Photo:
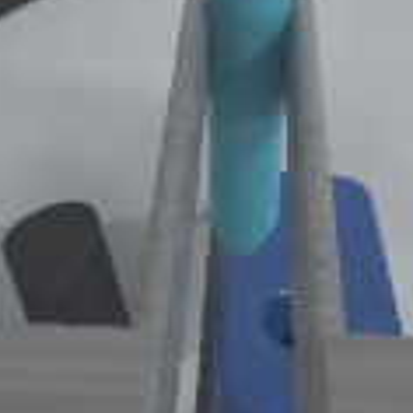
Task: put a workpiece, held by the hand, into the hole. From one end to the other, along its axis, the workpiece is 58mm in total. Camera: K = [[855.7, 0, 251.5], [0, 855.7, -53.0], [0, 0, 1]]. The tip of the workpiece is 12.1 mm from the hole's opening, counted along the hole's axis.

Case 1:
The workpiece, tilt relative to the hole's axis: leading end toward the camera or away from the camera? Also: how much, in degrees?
Away, 11 degrees
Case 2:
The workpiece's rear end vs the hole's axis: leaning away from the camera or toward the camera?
Toward
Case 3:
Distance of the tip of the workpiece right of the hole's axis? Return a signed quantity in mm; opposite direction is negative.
-10.3
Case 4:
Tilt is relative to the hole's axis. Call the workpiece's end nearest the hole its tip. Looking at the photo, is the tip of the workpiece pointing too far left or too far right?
It's pointing too far right.
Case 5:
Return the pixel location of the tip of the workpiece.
[241, 244]
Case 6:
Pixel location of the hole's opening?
[302, 319]
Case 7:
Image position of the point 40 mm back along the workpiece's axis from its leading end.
[249, 9]
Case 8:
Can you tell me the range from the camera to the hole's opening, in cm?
14.0 cm
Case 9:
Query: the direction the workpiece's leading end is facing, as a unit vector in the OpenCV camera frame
[-0.03, 0.89, 0.46]
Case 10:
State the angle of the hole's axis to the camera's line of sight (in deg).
50 degrees
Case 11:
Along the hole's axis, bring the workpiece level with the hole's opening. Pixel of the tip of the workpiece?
[233, 313]
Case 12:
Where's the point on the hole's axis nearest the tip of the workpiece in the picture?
[312, 250]
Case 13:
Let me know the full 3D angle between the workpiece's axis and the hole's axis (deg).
11 degrees
